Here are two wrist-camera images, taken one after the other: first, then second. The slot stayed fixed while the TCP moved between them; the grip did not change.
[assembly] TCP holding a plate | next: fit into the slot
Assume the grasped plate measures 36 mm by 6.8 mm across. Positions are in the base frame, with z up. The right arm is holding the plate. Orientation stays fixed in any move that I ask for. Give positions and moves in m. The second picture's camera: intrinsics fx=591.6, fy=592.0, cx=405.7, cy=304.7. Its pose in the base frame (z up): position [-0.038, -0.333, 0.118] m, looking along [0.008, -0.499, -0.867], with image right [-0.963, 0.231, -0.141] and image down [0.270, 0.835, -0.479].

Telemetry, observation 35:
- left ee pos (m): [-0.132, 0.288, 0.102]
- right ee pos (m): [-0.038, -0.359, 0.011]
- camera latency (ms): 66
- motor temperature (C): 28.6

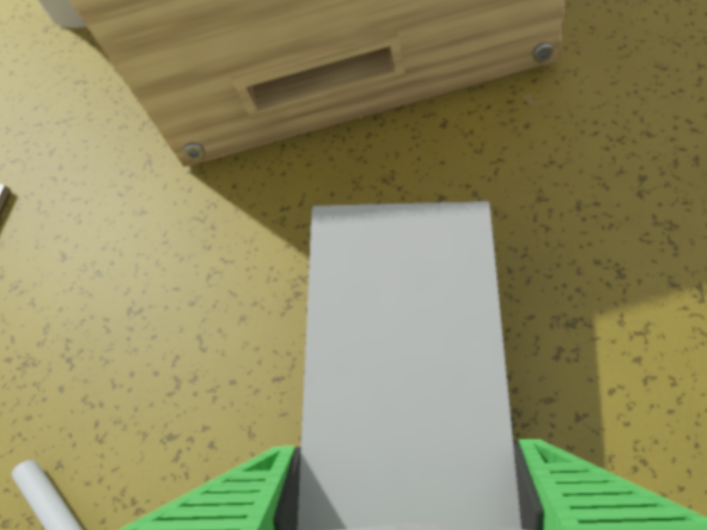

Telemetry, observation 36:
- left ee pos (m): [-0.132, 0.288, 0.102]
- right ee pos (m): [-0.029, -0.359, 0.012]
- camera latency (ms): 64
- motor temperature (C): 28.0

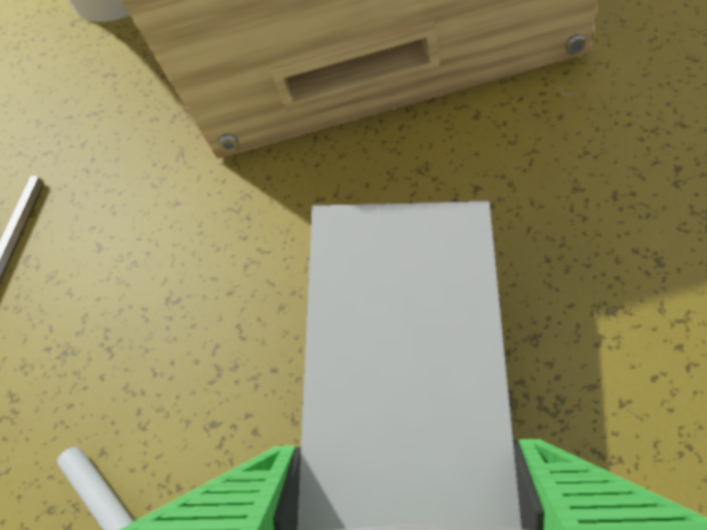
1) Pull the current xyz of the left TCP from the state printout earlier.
[-0.132, 0.288, 0.102]
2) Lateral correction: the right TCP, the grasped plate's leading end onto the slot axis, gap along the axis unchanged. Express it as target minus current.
[0.000, 0.000, -0.001]
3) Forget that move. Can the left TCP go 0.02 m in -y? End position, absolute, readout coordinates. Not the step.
[-0.132, 0.268, 0.102]
